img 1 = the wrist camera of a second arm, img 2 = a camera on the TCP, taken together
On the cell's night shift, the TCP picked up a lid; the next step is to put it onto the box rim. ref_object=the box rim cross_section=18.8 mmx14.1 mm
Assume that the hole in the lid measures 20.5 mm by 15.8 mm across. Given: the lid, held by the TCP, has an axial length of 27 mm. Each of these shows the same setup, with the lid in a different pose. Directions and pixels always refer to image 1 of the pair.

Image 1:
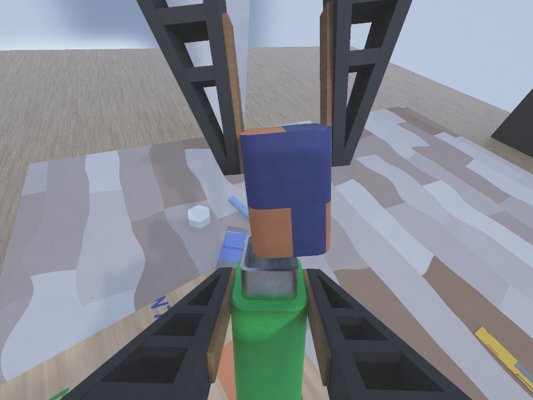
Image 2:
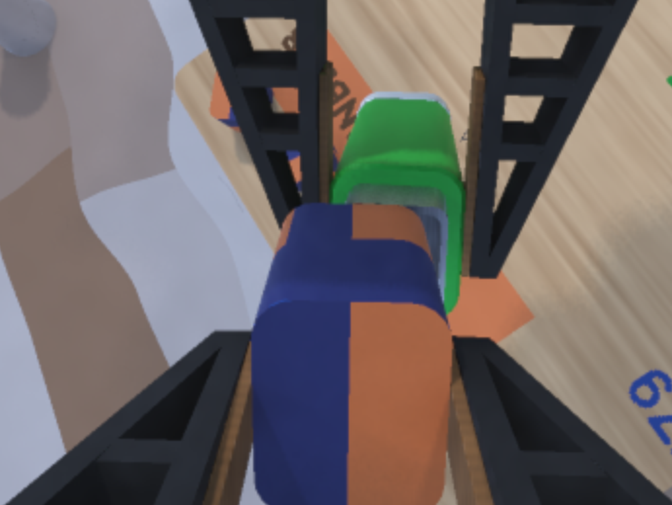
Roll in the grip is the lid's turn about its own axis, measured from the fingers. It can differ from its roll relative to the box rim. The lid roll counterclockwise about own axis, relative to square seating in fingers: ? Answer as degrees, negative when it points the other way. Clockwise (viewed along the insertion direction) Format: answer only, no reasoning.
0

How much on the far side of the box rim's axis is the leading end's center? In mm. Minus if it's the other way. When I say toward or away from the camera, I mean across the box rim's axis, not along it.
0

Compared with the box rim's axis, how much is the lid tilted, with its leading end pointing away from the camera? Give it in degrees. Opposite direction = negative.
1
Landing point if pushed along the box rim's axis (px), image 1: (288, 249)
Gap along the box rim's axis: 5 mm

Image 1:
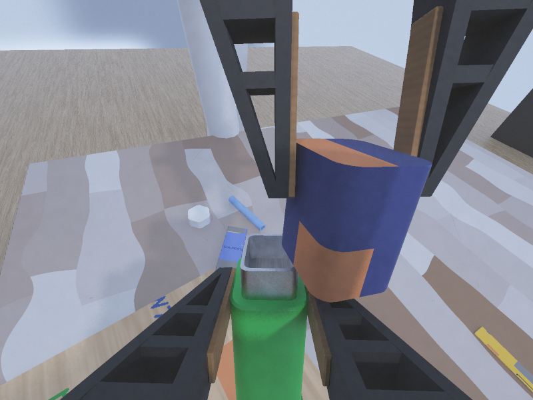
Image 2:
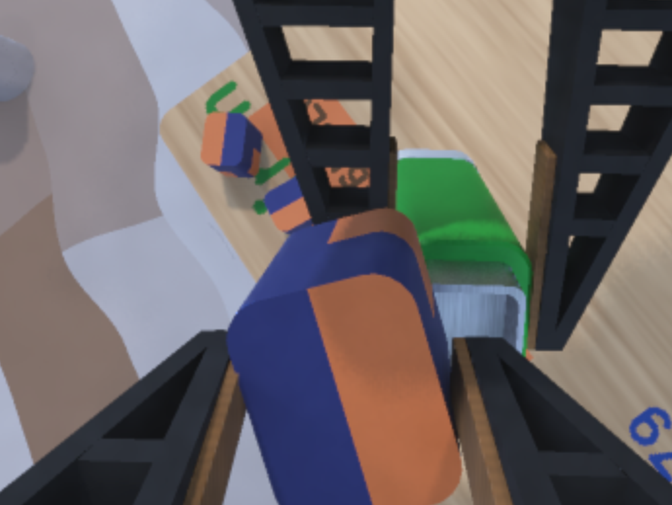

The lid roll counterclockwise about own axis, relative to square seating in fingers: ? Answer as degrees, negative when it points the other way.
17

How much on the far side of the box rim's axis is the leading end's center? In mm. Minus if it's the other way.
-5

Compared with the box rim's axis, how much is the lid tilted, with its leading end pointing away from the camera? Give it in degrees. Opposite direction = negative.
4
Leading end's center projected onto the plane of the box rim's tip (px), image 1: (328, 266)
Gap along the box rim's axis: 1 mm
